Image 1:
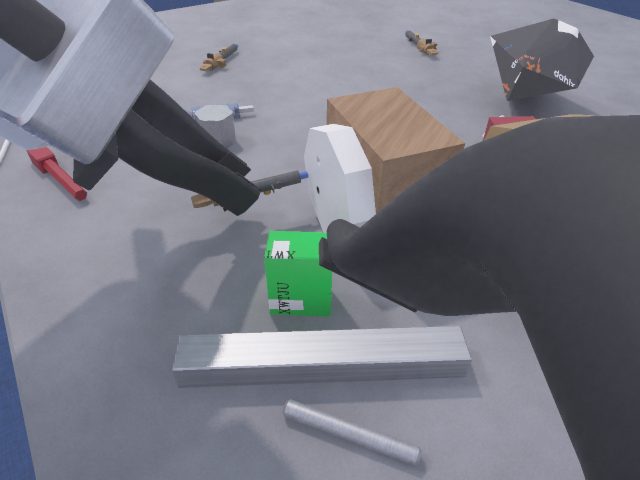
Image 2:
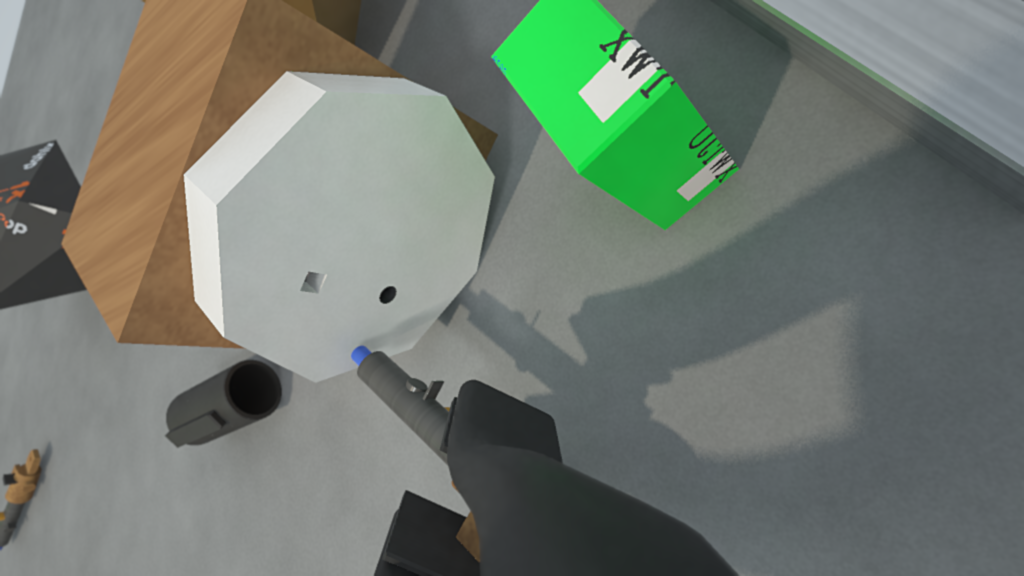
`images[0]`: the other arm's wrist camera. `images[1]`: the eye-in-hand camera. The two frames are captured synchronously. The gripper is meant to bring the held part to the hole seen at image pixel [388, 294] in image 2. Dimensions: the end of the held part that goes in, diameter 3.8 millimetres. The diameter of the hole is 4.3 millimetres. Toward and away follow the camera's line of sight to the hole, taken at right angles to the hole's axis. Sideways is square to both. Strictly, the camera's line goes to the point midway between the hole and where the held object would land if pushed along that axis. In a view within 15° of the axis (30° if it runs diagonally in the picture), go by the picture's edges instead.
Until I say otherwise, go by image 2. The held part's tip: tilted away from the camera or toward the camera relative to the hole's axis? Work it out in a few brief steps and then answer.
Tip at (358, 352)
20 mm back along its center line: (418, 409)
If it were straight, that would be at (415, 408)
The difference has a component of 2.7 px away from the camera
At about 2.95 px/mm, that's 2.7 / 2.95 = 0.9 mm
Its tail end leans asin(0.9 / 20) = 3° that way, so its tip points toward the camera
So: toward
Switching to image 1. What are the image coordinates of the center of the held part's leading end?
(307, 174)
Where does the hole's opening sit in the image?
(318, 190)
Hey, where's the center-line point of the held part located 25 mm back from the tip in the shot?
(263, 185)
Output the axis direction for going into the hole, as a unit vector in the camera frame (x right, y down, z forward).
[0.93, -0.24, 0.28]
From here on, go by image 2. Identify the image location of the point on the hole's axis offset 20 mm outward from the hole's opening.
(448, 344)
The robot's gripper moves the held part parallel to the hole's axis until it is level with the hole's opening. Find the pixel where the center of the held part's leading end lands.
(356, 350)
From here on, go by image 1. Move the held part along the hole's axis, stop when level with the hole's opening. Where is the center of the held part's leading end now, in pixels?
(309, 174)
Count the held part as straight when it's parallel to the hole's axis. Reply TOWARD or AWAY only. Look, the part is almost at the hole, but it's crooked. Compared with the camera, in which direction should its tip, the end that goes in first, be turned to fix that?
AWAY
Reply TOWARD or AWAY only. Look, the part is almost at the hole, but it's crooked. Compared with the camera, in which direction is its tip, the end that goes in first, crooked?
TOWARD
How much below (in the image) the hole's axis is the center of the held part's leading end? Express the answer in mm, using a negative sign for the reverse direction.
-9.3
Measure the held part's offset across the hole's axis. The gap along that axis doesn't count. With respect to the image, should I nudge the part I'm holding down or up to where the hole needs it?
down
